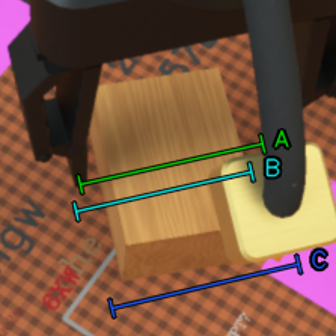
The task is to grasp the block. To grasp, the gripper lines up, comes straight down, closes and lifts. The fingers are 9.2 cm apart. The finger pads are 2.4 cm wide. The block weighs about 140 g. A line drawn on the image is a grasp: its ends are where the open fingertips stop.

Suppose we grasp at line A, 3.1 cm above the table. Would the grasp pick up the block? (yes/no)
yes
